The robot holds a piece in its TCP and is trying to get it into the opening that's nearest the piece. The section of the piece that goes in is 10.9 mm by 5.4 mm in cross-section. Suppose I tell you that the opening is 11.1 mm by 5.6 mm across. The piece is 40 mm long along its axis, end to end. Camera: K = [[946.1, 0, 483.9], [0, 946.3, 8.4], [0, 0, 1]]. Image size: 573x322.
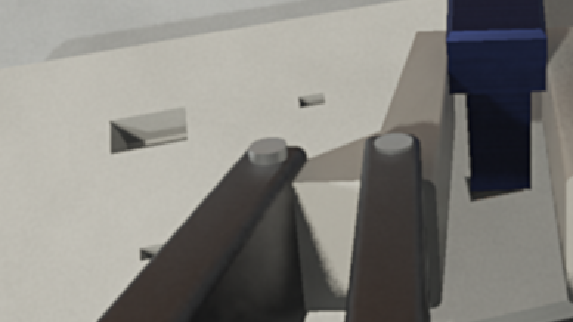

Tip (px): [500, 179]
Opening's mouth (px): [494, 183]
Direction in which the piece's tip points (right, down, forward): [0.03, 0.79, 0.61]
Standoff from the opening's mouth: 22.5 mm
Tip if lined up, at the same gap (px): [500, 138]
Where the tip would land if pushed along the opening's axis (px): [494, 221]
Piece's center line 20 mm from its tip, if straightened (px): [507, 134]
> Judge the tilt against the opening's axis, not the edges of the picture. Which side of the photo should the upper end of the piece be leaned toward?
The right.
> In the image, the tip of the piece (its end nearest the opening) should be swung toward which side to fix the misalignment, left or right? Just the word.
left
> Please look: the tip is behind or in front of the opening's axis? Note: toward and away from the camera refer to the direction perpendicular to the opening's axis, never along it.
In front
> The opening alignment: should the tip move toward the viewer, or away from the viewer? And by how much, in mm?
8.0 mm away
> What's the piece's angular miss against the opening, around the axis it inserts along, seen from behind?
12.3 degrees clockwise
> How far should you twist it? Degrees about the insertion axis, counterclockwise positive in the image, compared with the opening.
+12.3
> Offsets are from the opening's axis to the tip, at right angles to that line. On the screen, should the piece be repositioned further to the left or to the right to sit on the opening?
It should be repositioned further to the left.
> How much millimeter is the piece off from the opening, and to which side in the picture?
1.1 mm to the right
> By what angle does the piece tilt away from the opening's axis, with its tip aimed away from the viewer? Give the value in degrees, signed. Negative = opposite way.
-20.3
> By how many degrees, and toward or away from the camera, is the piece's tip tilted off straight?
20.3 degrees, toward the camera.
